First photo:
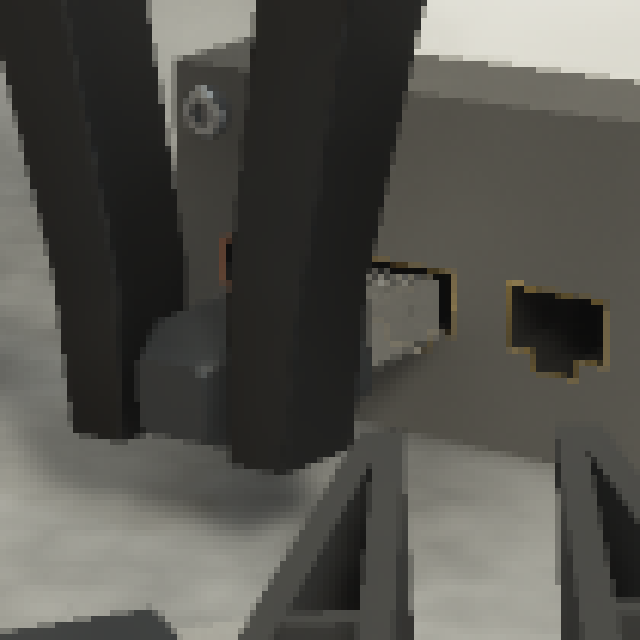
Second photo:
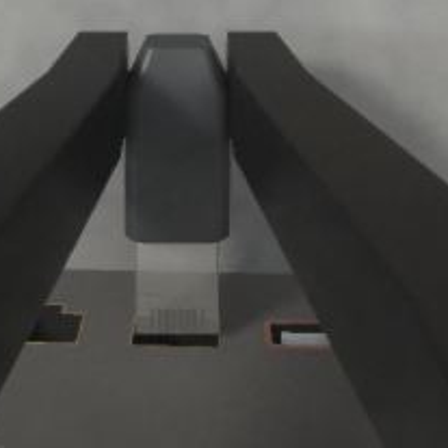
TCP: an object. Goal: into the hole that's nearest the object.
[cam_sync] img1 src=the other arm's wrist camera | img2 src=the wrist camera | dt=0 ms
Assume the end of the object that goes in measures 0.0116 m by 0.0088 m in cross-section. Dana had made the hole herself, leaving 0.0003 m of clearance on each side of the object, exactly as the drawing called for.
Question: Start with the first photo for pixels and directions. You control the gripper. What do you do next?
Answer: Roll the object 2.3° clockwise, as seen from its tail end. Then slide it straight in.
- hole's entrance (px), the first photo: [406, 295]
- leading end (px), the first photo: [398, 300]
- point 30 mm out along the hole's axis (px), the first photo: [245, 366]
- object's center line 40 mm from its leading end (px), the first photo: [177, 397]
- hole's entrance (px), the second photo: [176, 331]
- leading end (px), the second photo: [176, 321]
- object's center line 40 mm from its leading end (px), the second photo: [177, 49]
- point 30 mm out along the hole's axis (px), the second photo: [176, 128]
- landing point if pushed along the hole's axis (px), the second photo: [176, 330]
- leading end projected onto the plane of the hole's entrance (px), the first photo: [405, 297]
